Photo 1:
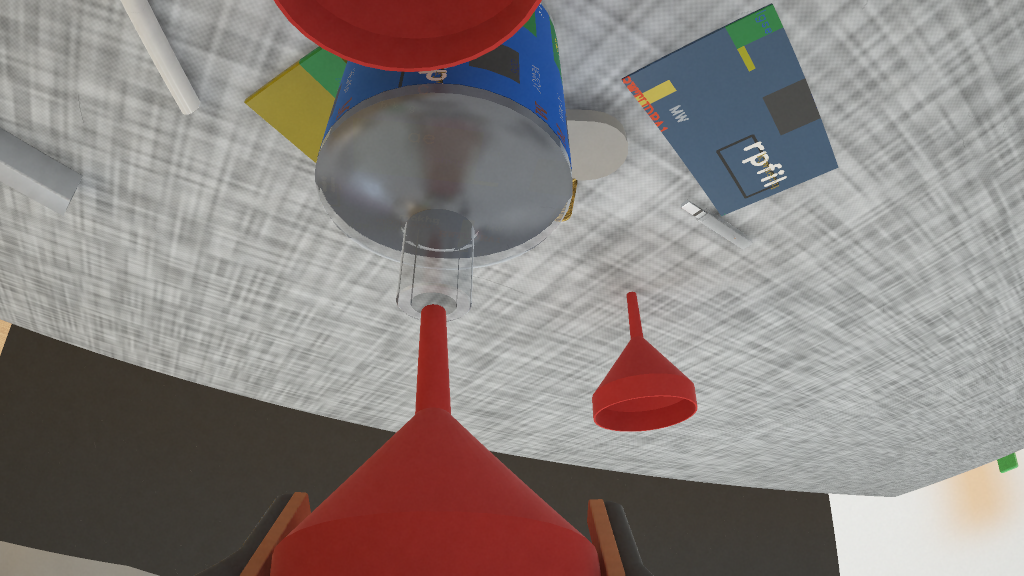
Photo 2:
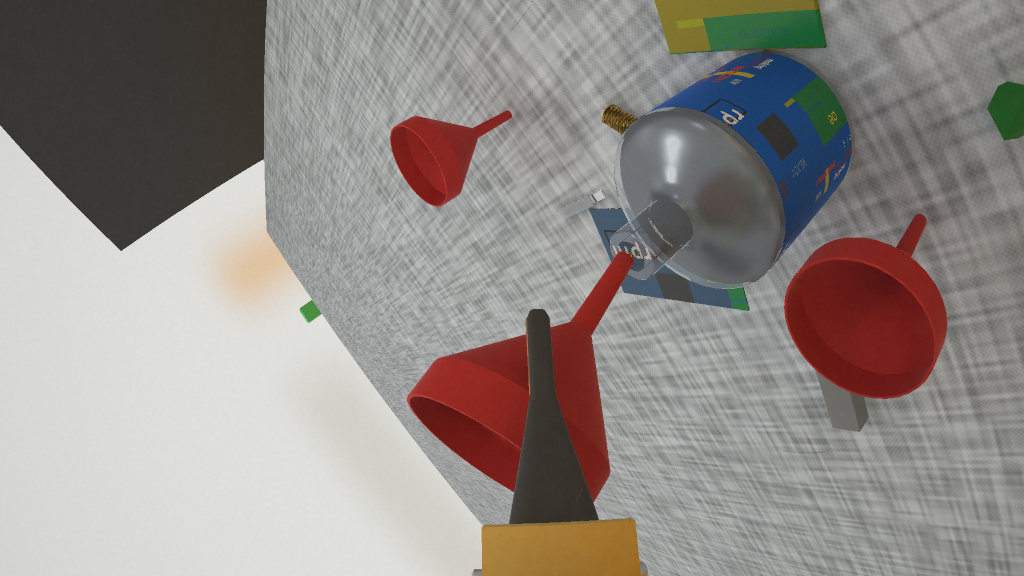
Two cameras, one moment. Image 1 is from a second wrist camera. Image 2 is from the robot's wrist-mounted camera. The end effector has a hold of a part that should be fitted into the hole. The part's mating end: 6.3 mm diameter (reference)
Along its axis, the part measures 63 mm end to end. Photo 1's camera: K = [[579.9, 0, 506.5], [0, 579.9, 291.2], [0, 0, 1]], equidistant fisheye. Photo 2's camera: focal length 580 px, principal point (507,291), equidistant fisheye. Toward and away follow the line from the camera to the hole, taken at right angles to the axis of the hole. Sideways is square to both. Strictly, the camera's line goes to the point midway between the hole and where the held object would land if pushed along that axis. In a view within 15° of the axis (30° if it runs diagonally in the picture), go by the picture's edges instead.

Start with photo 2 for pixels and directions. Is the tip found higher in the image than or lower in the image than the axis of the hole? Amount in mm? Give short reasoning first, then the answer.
Tip at (625,258), hole at (630,256)
Gap along the axis ≈ 1.6 mm
Pushed straight in, it lands at (629,255)
Its miss has a component of 2.2 px toward the top of the picture
Scale that way ≈ 3.75 px/mm
Offset = 2.2 / 3.75 = 0.6 mm
Answer: higher, 0.6 mm

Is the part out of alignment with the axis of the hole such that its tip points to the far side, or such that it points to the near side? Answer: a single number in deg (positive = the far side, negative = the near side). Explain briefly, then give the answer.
If it were straight, the part would be seen about 55° from end-on
It's seen about 55° from end-on
Its rear end leans 55 - 55 = 0°
Answer: 0

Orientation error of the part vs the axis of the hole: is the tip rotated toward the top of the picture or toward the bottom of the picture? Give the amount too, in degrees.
up, 15 degrees

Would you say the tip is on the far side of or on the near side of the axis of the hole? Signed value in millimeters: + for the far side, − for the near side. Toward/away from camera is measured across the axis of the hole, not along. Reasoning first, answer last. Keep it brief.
Photo 2: tip at (625,258), hole at (630,256)
Photo 1: tip at (433,313), hole at (433,304)
Let g be the gap along the axis, d the offset away from photo 2's camera, and s the offset downward in photo 2
s ≈ -0.6 mm
In photo 2 it looks 1.4 mm out along the axis: 0.81 g + 0.58 d = 1.4
In photo 1 it looks 0.1 mm across the axis (right is positive): 0.97 d + 0.24 s = 0.1
Solving: g = 1.5 mm, d = 0.3 mm
Answer: 0.3

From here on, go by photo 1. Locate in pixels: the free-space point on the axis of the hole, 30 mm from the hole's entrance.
(424,449)

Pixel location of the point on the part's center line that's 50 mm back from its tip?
(435,554)

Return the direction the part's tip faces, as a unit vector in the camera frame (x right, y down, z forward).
[-0.08, -0.69, 0.72]

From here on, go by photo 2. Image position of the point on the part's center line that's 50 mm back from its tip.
(526,411)

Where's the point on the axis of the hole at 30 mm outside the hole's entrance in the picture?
(552,321)

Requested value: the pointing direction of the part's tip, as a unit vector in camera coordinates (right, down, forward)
[0.54, -0.72, 0.43]

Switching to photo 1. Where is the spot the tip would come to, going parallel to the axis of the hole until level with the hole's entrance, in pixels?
(434,306)
